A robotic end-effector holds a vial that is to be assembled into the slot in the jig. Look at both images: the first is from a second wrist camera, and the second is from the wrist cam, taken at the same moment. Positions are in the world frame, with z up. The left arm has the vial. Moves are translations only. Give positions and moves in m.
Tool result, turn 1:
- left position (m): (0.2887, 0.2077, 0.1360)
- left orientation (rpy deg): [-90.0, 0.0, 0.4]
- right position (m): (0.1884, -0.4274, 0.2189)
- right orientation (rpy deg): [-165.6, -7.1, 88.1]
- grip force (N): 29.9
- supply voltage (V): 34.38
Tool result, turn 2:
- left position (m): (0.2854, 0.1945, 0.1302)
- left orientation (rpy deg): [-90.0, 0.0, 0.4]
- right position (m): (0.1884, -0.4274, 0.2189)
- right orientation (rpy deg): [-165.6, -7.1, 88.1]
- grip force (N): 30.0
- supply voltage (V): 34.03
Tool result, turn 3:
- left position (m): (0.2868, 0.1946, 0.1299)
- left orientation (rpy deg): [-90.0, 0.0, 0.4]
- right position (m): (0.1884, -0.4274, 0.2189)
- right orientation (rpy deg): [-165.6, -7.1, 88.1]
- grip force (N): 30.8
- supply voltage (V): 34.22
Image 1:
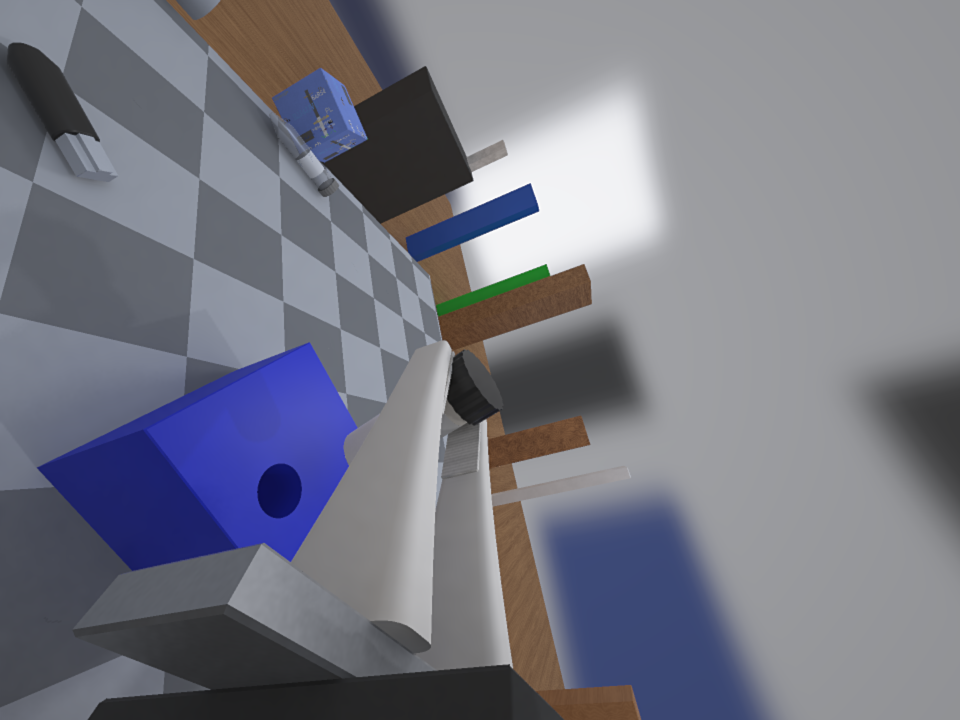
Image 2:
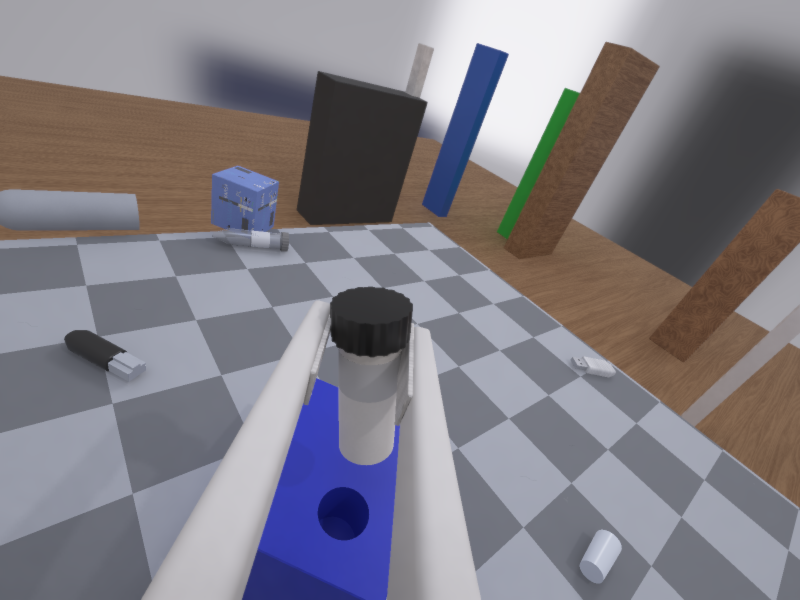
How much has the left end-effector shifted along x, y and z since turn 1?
(-0.0019, -0.0131, -0.0061)

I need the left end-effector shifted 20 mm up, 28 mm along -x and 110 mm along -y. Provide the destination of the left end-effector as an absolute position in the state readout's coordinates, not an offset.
(0.2588, 0.0846, 0.1499)

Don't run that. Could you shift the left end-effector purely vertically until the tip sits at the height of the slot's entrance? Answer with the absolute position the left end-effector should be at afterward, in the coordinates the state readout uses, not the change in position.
(0.2868, 0.1946, 0.0940)
